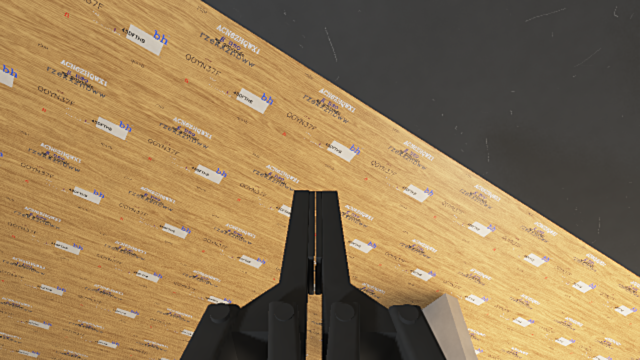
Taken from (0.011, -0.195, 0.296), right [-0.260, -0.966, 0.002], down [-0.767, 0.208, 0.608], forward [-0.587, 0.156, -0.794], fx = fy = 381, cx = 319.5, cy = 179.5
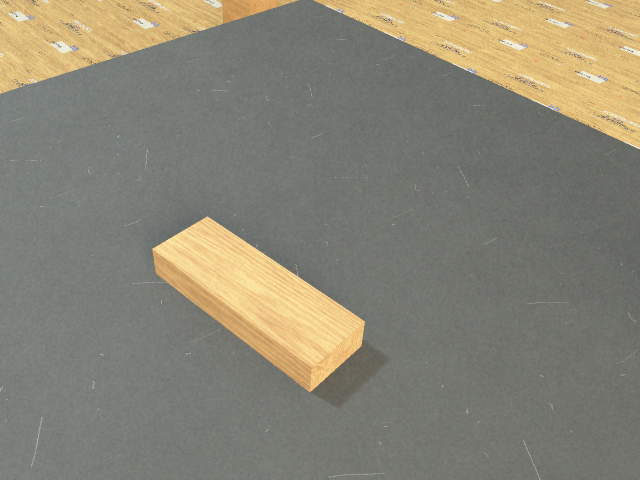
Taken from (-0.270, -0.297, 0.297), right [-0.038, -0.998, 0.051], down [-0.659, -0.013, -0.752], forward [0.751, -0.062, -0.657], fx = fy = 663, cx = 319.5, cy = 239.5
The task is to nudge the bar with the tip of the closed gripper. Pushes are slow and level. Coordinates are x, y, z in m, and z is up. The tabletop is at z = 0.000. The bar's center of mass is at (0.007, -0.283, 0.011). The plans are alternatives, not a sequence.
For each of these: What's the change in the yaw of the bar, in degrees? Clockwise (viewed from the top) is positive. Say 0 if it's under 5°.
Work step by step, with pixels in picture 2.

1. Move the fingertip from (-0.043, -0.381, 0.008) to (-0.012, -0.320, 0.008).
Center of mass: (253, 296)
Path: (429, 365) to (317, 322)
The line of the push goes through the center of mass.
That leaves almost no lever to turn it.
Answer: 0

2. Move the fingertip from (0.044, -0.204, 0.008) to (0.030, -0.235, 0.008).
Center of mass: (253, 296)
Path: (131, 254) to (177, 270)
Looking along the push, its line passes 0.002 m left of the center of mass.
That leaves almost no lever to turn it.
Answer: 0

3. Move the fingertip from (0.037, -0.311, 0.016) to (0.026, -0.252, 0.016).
Center of mass: (253, 296)
Path: (300, 255) to (204, 266)
Looking along the push, its line passes 0.025 m right of the center of mass.
Pushing on the right turns it counterclockwise.
Answer: -27
